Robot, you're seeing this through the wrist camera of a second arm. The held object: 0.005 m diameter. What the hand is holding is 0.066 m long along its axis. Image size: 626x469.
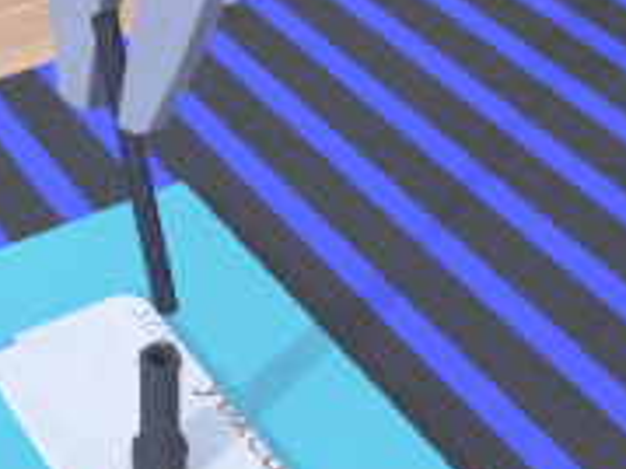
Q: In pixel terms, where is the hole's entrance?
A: (160, 356)
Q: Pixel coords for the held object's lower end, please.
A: (166, 309)
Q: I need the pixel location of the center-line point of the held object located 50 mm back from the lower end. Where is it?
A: (121, 94)
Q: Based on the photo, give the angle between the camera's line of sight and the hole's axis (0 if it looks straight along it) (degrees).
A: 44°
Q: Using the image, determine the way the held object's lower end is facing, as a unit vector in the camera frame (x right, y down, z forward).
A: [0.20, 0.78, 0.59]
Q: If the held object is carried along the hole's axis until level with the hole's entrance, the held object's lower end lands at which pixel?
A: (166, 338)
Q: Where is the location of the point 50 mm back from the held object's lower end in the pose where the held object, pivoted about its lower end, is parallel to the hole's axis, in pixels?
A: (168, 111)
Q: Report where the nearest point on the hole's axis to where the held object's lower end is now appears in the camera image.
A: (160, 327)
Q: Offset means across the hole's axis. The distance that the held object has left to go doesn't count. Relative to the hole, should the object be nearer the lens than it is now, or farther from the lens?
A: Nearer
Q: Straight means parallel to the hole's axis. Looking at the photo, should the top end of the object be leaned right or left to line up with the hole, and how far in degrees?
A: Right, 10°
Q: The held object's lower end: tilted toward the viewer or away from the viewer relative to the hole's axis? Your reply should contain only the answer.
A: toward
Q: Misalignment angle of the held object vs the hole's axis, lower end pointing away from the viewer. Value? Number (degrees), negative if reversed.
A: -9
